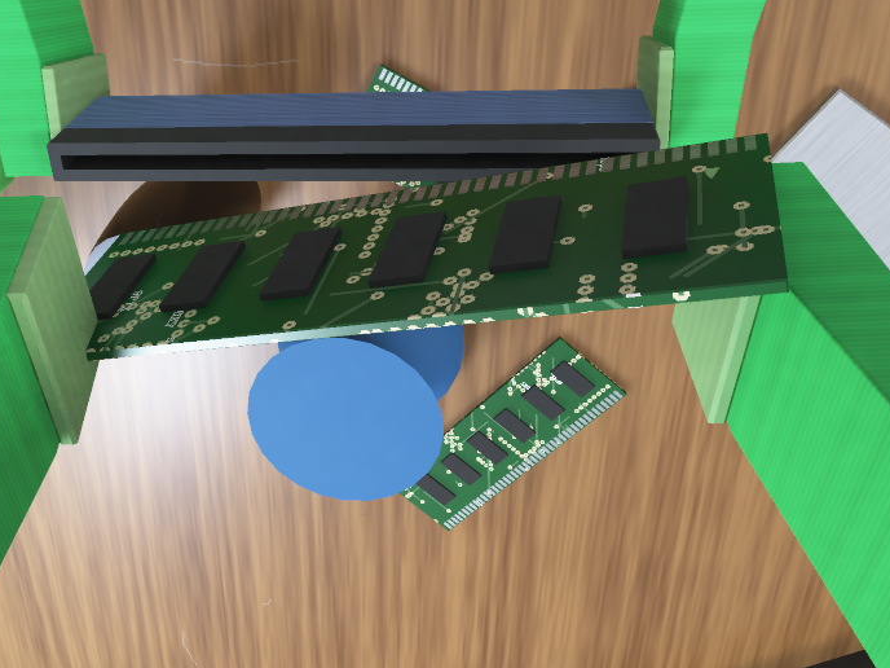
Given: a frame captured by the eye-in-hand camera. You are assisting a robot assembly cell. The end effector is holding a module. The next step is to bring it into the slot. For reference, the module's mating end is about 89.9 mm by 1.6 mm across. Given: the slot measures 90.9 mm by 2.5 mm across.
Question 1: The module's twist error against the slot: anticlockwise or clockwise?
The twist error is anticlockwise.
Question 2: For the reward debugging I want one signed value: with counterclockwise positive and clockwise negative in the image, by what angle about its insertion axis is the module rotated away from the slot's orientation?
13°
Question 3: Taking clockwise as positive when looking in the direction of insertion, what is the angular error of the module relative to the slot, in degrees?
-13°
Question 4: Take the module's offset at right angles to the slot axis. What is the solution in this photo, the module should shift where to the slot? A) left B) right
A
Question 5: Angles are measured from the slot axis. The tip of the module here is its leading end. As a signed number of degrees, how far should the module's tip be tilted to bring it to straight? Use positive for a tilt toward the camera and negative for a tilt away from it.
-8°
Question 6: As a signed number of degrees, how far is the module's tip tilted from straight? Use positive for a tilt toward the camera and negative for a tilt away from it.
+8°
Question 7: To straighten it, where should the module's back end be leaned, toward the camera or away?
It should be leaned toward the camera.
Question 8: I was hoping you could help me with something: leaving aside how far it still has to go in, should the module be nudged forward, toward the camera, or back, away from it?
back
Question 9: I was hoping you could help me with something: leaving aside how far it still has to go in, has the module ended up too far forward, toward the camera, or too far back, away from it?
forward
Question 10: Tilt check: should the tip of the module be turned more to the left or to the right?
left
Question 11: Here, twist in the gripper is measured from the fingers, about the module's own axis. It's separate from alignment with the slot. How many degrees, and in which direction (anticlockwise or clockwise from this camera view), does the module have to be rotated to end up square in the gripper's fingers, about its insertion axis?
15°, clockwise
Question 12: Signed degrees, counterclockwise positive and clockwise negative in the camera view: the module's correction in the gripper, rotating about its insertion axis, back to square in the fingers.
-15°
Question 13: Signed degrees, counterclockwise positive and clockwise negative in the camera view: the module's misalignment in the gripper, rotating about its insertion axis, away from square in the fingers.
15°
